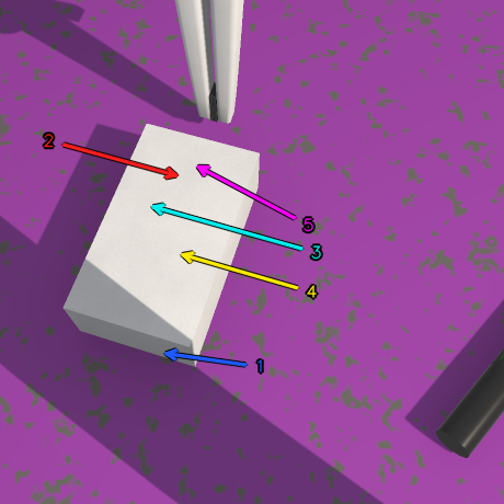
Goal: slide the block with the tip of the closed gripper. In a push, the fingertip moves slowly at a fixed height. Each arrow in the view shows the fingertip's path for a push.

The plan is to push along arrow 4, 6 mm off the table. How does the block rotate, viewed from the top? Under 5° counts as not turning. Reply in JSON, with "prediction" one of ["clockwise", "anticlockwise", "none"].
{"prediction": "none"}
